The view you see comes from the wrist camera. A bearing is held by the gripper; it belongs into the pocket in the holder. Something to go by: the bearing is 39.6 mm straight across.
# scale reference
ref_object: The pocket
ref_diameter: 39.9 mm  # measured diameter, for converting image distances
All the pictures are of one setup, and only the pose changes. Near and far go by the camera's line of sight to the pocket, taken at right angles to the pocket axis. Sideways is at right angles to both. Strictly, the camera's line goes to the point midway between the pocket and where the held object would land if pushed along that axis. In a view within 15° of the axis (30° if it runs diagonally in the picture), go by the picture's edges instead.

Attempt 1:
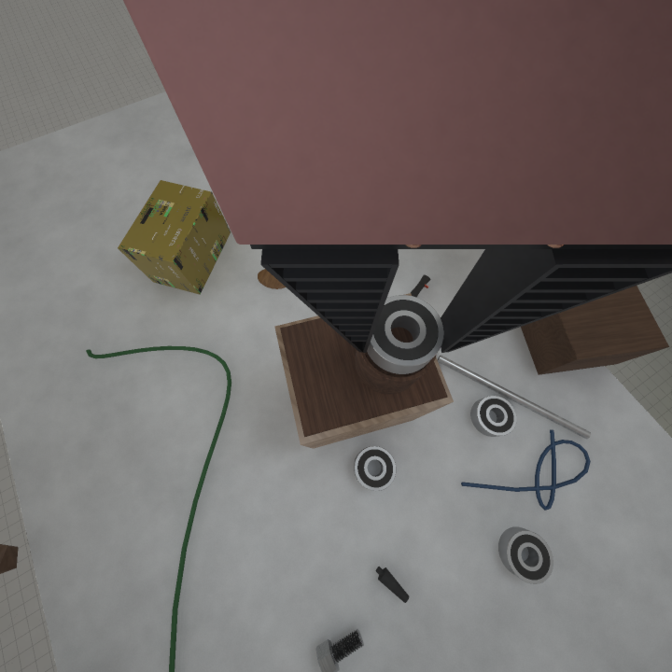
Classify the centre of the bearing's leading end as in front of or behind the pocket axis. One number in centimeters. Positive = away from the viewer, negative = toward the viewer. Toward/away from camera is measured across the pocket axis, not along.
0.0

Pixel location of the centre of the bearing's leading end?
(399, 339)

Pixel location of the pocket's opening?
(398, 342)

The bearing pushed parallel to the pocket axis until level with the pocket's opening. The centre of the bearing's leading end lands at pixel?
(398, 342)

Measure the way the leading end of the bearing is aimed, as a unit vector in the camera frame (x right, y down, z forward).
[0.00, 0.36, 0.93]

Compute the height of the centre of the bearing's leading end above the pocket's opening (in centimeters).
0.5

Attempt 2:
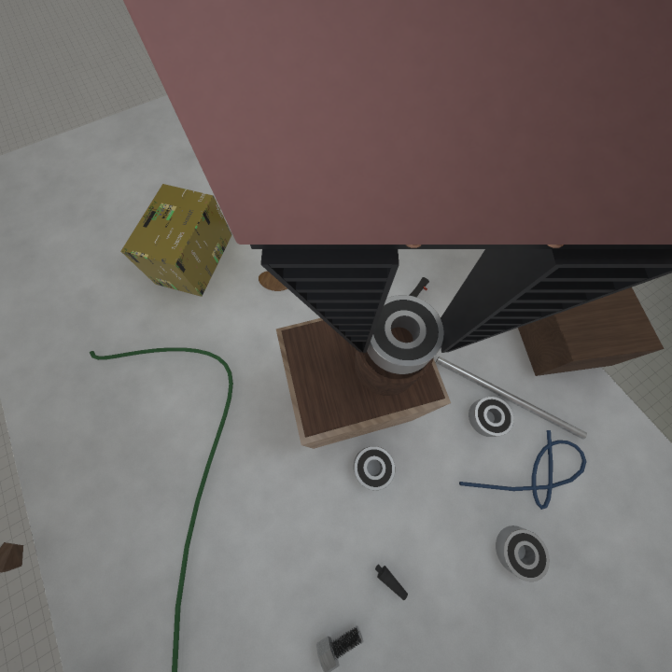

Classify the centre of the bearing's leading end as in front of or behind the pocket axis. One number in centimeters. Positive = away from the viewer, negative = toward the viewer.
0.0

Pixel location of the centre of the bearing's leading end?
(399, 339)

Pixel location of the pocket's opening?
(396, 345)

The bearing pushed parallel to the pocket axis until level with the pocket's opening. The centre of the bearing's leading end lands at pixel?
(396, 345)

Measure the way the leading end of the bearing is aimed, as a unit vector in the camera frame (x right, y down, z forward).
[0.00, 0.35, 0.94]

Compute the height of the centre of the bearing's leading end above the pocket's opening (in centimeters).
1.0

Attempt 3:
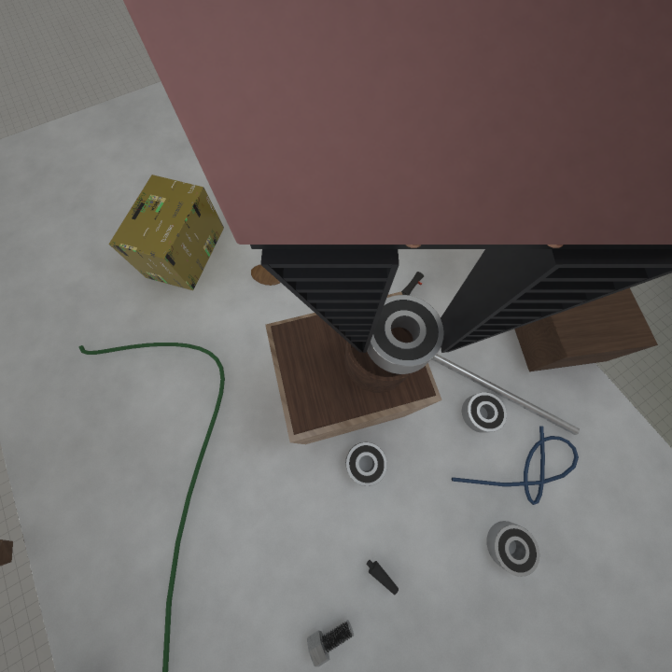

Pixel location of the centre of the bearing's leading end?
(399, 339)

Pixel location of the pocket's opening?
(385, 342)

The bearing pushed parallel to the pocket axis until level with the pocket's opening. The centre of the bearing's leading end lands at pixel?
(397, 342)

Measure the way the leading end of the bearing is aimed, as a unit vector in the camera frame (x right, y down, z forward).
[0.00, 0.35, 0.94]

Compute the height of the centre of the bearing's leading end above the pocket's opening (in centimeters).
0.6

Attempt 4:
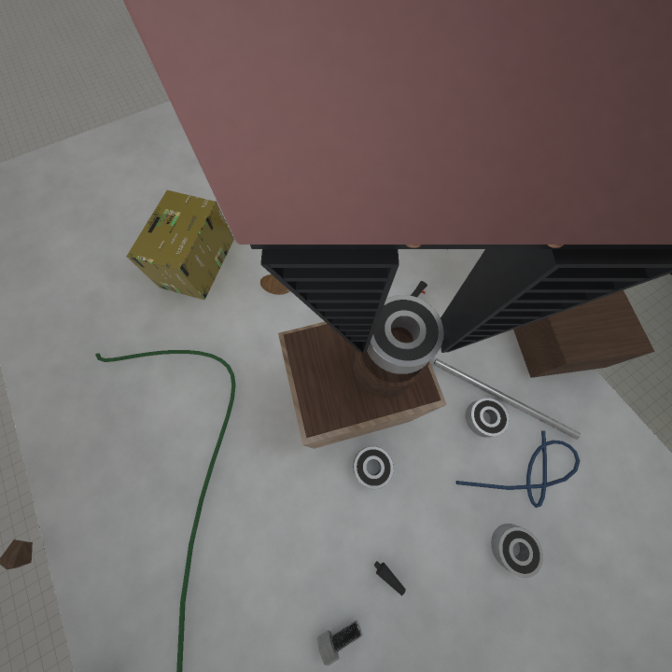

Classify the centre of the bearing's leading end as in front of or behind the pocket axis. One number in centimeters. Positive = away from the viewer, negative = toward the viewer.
0.0

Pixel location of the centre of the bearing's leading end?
(399, 339)

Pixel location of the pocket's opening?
(393, 349)

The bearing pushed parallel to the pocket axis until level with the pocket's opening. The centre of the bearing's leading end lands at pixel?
(393, 350)

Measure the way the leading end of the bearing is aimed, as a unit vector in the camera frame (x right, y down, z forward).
[0.00, 0.34, 0.94]

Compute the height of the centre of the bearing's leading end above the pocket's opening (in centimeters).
1.9

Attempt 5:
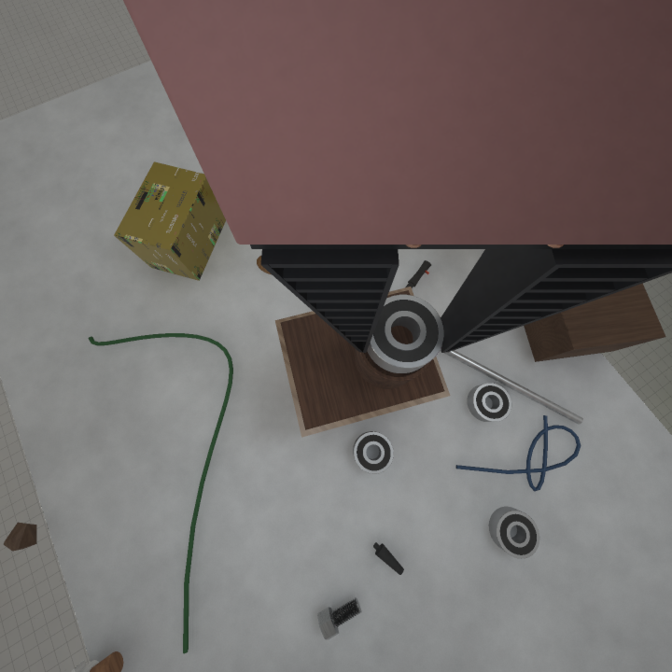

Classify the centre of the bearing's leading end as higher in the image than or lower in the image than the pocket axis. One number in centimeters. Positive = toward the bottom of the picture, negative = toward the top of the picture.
0.0

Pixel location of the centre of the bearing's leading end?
(399, 338)

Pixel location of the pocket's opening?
(397, 342)

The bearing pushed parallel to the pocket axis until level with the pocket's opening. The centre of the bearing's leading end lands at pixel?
(397, 341)

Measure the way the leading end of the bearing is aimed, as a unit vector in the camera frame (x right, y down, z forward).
[0.00, 0.28, 0.96]

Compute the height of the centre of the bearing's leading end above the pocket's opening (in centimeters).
0.7

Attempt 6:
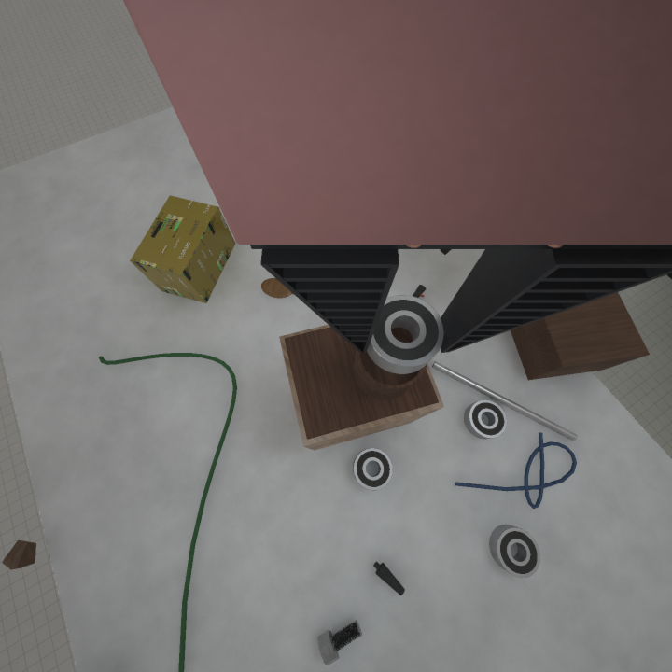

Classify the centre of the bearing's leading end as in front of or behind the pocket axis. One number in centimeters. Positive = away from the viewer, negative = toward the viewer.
0.0

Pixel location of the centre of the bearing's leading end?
(399, 339)

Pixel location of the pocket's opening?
(392, 353)

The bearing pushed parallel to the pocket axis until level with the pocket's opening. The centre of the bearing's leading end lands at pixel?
(392, 353)

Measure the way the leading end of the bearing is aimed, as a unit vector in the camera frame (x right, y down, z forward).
[0.00, 0.35, 0.94]

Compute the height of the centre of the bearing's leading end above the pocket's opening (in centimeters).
2.5

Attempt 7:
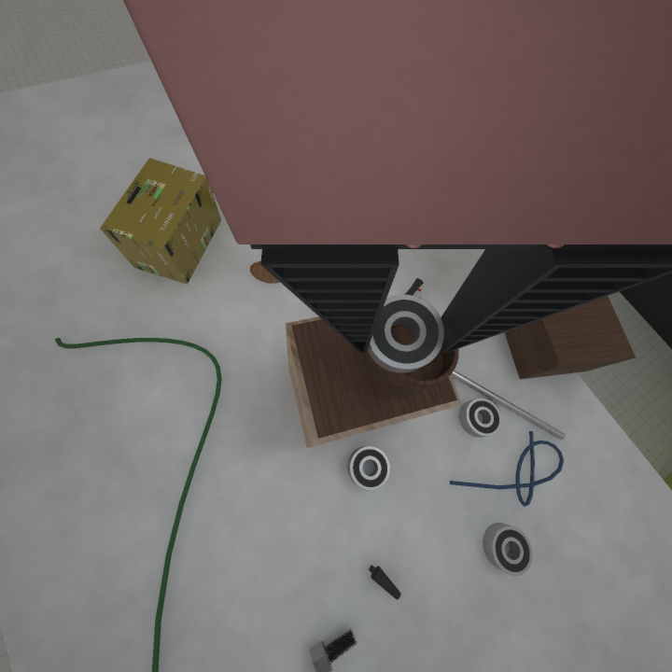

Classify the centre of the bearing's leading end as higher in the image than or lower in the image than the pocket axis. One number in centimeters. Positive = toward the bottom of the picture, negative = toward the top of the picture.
-0.3

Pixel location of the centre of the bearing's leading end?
(400, 337)

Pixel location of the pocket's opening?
(421, 346)

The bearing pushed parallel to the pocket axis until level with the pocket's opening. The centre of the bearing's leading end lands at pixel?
(397, 340)

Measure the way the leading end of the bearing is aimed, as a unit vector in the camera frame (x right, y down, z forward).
[0.03, 0.22, 0.97]

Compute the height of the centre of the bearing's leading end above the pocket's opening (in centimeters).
0.5

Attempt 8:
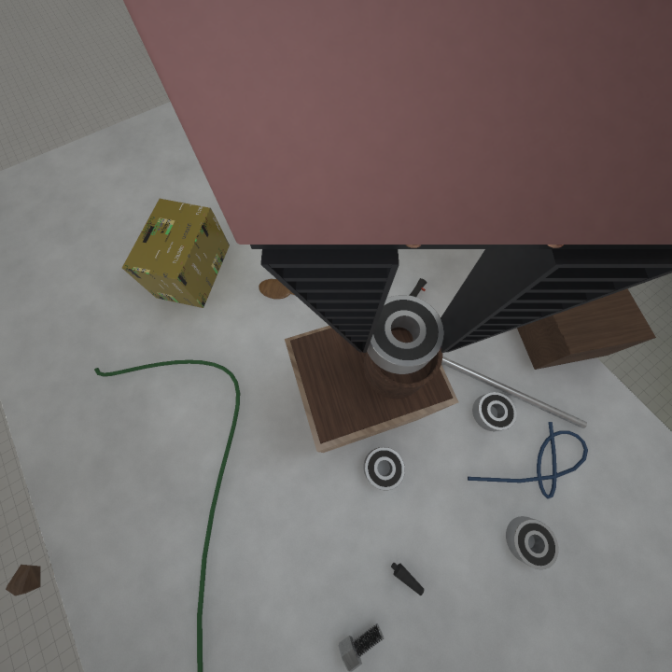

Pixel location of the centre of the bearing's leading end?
(399, 339)

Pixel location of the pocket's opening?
(405, 350)

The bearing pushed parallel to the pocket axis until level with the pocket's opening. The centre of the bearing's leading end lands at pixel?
(394, 349)

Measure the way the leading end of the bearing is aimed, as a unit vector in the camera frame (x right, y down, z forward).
[0.00, 0.35, 0.94]

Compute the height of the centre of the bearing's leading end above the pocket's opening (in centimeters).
1.8
